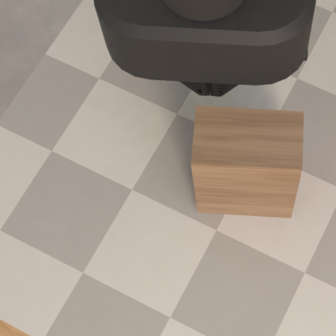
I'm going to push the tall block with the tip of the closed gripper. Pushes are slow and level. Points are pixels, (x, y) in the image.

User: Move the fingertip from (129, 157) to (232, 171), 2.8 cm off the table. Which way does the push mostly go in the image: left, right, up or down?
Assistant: right

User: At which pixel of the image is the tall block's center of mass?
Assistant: (246, 165)

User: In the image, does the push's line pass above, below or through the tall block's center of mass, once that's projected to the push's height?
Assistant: Through it

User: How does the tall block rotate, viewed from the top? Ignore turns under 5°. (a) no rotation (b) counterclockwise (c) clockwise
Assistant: a
